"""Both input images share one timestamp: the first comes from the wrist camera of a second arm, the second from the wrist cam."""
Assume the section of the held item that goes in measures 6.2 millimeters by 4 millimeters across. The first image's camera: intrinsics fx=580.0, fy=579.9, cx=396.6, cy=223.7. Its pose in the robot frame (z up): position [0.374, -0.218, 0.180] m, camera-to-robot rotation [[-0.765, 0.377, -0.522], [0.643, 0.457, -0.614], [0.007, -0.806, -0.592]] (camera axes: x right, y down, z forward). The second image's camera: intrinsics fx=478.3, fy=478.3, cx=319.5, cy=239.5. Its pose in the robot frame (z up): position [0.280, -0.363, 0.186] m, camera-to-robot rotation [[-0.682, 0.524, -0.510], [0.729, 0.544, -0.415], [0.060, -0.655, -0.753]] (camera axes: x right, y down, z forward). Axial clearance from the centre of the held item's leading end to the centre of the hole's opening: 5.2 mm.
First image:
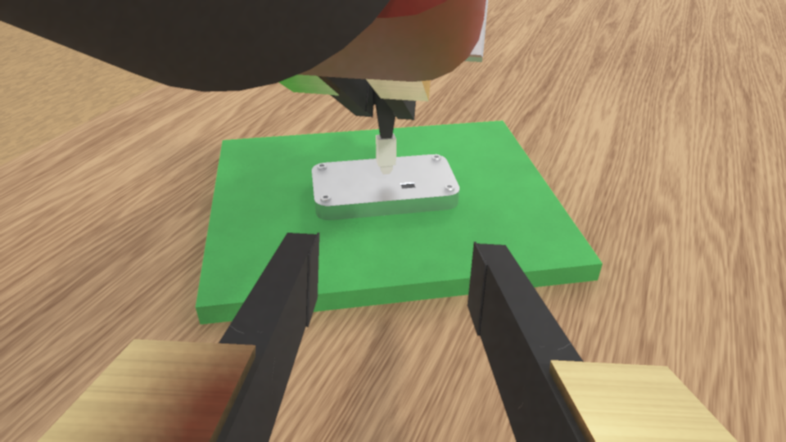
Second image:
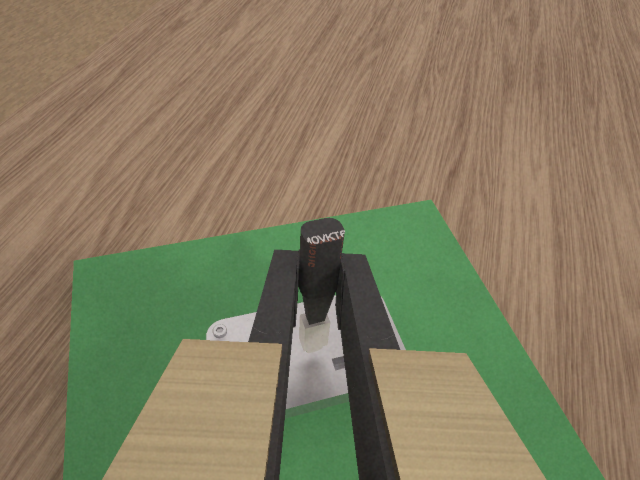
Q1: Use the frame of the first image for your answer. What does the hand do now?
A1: Tilt the held item's top 3° closer to the camera, pivoting on its tip. Twist it 3° clockwise, as seen from its top. Shift the held item 11 mm right and 3 mm closer to the camera. Then guide it straight in.
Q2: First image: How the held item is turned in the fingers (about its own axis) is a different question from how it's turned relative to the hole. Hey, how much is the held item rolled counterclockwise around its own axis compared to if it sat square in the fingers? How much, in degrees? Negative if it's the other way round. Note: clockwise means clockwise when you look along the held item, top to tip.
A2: 20
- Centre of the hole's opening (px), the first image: [408, 185]
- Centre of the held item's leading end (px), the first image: [386, 173]
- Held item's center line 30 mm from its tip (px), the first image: [386, 118]
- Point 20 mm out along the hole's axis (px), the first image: [408, 151]
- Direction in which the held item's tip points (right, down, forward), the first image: [-0.01, 0.83, 0.55]
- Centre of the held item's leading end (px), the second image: [312, 349]
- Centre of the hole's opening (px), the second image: [342, 362]
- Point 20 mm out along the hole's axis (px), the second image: [347, 335]
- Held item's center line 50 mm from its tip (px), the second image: [320, 261]
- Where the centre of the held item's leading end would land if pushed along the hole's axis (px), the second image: [311, 356]
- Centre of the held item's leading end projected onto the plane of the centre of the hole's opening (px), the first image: [386, 181]
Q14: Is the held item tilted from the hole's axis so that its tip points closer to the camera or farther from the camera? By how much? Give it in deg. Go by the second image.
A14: Closer, 3°
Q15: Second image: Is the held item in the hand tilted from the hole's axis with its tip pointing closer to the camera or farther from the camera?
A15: Closer
